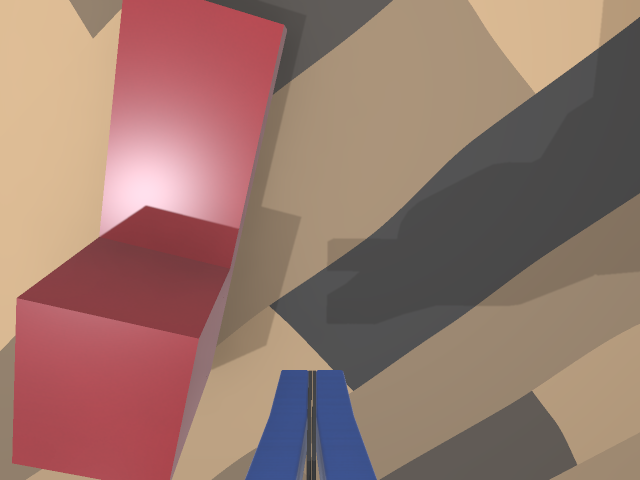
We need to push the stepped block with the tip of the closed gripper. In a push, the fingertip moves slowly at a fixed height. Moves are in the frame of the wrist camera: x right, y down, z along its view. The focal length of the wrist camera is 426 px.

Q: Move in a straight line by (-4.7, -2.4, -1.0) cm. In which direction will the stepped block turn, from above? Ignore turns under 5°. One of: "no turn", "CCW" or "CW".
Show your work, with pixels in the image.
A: The push goes from (312, 386) to (168, 324).
In the image, it goes mostly left.
The center of mass is at (152, 290). Projected to the push's height, it's at (137, 311).
The push's line passes through the center of mass.
Pushing left, through the center of mass, slides it with almost no turn.
Answer: no turn
